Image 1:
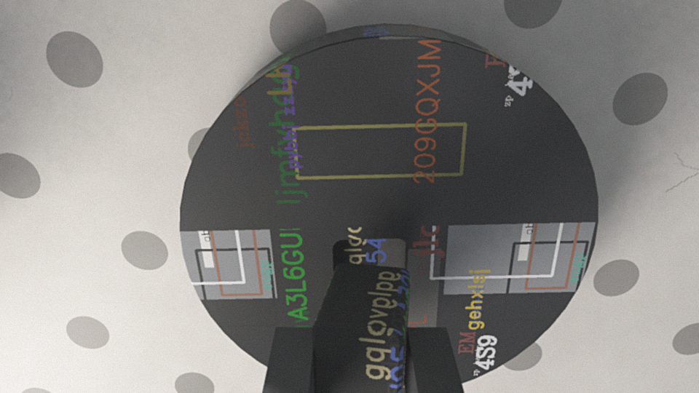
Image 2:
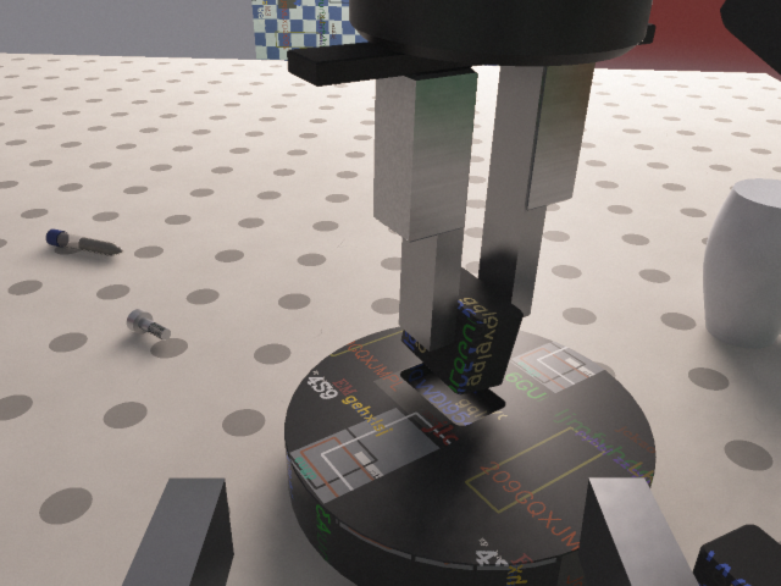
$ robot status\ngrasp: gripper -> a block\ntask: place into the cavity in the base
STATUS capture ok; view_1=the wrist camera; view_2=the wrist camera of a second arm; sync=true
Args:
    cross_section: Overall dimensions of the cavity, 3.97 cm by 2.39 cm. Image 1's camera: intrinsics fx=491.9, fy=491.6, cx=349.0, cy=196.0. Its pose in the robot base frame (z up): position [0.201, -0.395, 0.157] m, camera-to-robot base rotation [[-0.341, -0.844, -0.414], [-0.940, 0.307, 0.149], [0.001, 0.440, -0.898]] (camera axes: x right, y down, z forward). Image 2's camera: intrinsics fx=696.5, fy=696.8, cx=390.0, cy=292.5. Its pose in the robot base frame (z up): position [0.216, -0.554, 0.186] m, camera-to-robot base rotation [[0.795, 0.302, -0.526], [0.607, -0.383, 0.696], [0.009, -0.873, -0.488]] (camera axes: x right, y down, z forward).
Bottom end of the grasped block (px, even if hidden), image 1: (371, 317)
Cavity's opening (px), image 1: (370, 290)
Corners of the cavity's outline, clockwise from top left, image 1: (331, 240), (408, 238), (405, 336), (336, 337)
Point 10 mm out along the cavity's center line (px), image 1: (371, 310)
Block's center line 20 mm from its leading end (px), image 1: (362, 360)
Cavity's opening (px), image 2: (451, 388)
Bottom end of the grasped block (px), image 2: (449, 362)
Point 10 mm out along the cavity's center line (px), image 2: (452, 367)
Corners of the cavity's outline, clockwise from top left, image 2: (396, 373), (444, 354), (510, 404), (460, 428)
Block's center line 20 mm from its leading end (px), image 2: (462, 316)
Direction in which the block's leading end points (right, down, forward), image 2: [-0.19, 0.87, 0.45]
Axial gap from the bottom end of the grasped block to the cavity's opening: 10.8 mm
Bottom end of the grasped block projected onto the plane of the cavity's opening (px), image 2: (448, 385)
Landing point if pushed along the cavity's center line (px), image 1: (370, 295)

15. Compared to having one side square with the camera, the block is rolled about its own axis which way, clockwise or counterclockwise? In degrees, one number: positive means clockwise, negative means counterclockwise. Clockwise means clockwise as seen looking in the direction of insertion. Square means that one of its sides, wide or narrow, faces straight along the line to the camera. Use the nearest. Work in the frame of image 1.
-9

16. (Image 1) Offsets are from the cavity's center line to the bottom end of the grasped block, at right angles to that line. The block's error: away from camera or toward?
Away from the camera.

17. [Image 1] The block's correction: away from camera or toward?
Toward the camera.

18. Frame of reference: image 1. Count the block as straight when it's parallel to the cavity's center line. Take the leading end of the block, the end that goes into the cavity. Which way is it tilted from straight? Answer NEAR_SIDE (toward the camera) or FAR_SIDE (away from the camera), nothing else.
FAR_SIDE

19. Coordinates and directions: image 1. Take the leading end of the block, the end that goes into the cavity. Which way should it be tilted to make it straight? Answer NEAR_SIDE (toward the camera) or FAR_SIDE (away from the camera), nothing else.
NEAR_SIDE

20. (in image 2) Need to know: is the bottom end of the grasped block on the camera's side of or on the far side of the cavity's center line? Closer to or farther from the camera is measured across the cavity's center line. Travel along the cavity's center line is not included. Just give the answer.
Far side

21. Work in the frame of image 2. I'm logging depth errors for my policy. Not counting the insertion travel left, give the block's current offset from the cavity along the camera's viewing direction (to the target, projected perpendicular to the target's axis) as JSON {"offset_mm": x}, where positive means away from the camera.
{"offset_mm": 1.6}
